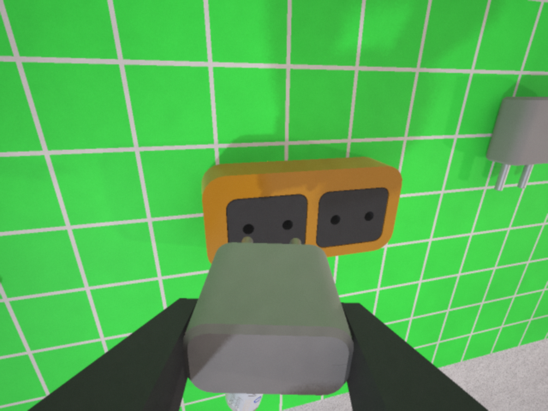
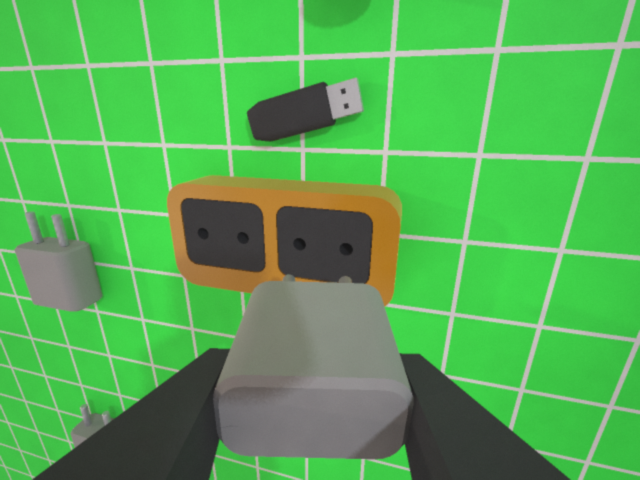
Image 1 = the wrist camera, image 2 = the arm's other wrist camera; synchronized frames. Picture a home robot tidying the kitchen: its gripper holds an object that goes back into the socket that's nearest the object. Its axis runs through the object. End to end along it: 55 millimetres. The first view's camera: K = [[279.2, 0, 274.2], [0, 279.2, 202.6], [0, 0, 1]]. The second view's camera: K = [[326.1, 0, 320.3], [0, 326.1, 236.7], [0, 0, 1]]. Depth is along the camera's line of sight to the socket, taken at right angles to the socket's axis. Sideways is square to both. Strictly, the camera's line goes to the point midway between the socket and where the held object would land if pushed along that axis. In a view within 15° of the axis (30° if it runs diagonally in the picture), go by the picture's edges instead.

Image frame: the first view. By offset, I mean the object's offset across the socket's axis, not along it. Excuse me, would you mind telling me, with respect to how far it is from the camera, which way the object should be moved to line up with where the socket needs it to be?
Farther from the camera

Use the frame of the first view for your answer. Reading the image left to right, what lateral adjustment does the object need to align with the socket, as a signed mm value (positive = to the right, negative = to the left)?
+2 mm

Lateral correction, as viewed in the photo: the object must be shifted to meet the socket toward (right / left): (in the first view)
Right

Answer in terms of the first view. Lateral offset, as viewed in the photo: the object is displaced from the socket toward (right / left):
Left

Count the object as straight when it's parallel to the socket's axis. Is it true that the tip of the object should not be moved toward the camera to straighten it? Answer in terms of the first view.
No

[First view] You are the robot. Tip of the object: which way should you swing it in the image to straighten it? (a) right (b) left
b

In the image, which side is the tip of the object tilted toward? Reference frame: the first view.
Right

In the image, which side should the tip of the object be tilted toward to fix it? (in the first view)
Left
